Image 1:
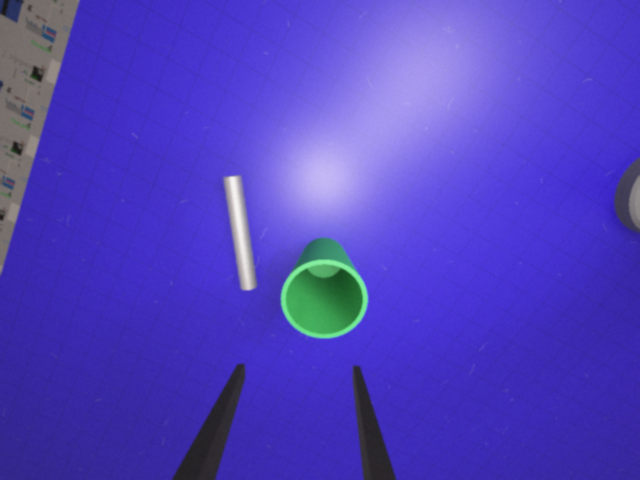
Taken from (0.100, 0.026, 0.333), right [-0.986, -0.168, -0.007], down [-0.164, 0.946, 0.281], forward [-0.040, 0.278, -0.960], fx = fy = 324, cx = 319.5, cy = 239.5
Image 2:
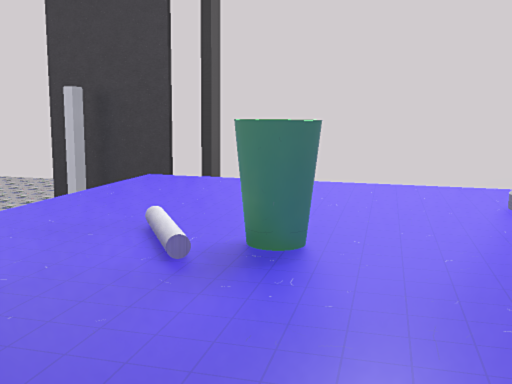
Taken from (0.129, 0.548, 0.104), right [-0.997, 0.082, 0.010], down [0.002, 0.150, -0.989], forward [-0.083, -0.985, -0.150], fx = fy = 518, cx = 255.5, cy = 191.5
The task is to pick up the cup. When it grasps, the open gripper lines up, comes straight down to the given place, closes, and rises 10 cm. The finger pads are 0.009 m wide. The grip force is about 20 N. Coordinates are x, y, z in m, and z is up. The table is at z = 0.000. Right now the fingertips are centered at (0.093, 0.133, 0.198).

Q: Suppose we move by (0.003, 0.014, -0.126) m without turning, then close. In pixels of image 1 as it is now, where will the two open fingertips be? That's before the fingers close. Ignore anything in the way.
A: (272, 286) and (332, 287)

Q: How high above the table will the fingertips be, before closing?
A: 0.072 m

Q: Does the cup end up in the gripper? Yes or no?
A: Yes
